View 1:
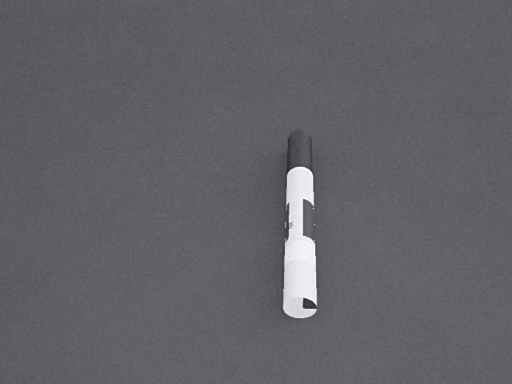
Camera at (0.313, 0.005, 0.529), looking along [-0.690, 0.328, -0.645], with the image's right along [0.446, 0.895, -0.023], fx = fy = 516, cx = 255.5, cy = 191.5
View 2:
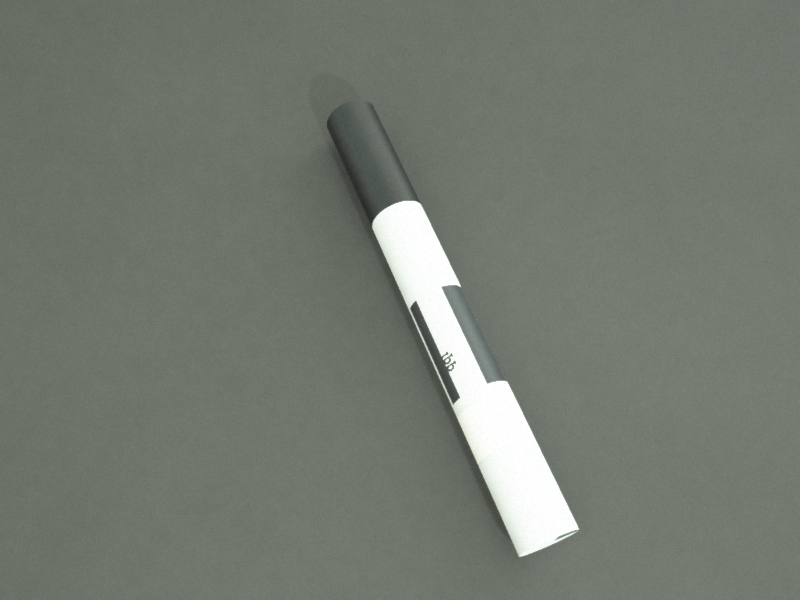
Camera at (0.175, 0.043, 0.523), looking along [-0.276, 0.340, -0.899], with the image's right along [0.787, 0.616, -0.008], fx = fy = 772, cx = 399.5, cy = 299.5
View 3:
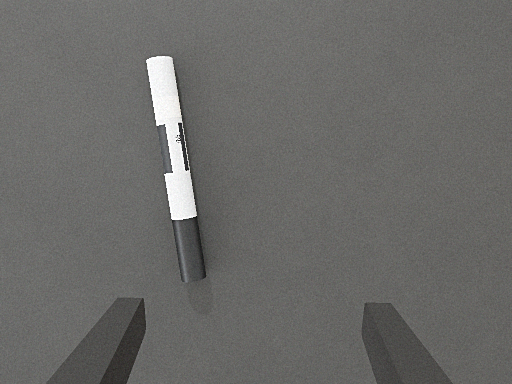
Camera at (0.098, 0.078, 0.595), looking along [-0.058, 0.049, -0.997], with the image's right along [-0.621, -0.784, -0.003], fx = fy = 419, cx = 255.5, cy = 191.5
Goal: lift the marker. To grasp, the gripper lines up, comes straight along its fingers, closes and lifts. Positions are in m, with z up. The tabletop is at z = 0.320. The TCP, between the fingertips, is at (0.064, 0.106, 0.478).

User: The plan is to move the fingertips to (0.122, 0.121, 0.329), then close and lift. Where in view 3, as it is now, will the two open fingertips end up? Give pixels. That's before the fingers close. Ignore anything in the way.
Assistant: (130, 170) and (228, 172)

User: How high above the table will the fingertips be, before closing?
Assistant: 0.009 m

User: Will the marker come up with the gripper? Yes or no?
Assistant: Yes

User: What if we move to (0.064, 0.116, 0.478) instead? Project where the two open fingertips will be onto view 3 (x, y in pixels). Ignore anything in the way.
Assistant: (118, 332) and (335, 336)

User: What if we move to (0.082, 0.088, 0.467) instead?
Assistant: (162, 218) and (363, 222)

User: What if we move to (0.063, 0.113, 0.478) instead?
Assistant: (127, 330) and (344, 334)

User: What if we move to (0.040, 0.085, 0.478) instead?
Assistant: (253, 330) and (470, 335)

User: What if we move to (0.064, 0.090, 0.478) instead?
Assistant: (186, 277) and (406, 281)

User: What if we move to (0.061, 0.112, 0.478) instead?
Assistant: (135, 333) and (352, 337)

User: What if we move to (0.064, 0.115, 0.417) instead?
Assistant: (167, 273) and (311, 276)

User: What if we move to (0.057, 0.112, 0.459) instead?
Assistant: (159, 317) and (345, 321)
